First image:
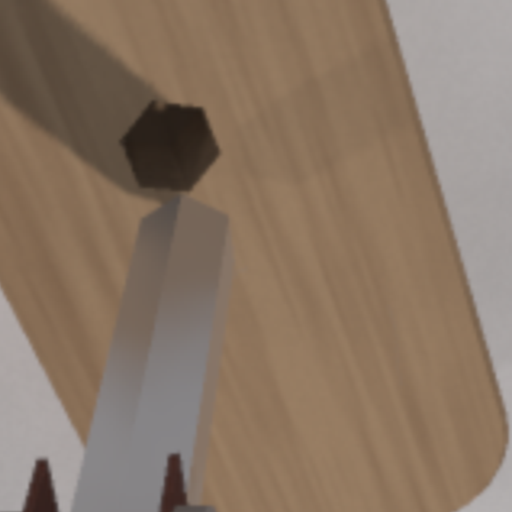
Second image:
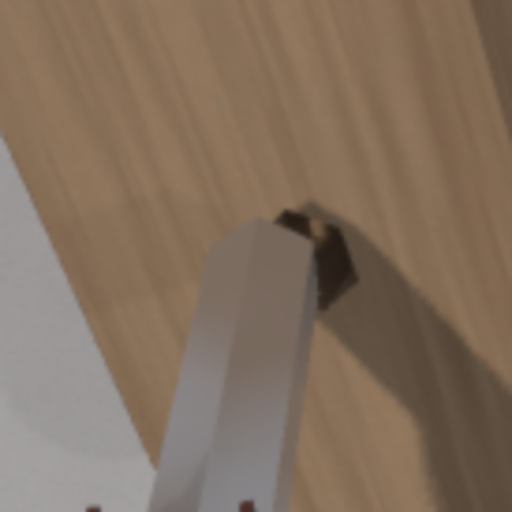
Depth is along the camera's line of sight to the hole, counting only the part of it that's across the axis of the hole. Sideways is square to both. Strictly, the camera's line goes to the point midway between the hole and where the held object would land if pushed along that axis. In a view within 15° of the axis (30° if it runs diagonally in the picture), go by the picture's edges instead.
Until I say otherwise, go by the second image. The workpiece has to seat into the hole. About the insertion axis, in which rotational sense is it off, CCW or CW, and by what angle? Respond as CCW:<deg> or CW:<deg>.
CW:14
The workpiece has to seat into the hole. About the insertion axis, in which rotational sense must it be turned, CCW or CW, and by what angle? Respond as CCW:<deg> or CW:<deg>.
CCW:14
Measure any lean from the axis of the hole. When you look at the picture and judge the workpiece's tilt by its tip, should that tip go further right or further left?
The tip should go further right.
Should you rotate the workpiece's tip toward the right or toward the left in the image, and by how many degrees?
Toward the right, 12°
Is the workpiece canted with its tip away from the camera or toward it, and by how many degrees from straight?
Tip away from the camera, 9°
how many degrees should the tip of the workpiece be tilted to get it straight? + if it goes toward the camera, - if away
+9°
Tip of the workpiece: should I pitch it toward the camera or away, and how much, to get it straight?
Toward, 9°
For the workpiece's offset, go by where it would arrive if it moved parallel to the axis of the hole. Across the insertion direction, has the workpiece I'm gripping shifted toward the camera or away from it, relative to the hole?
It has shifted toward the camera.
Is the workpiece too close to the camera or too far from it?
Too close
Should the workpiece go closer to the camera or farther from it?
Farther
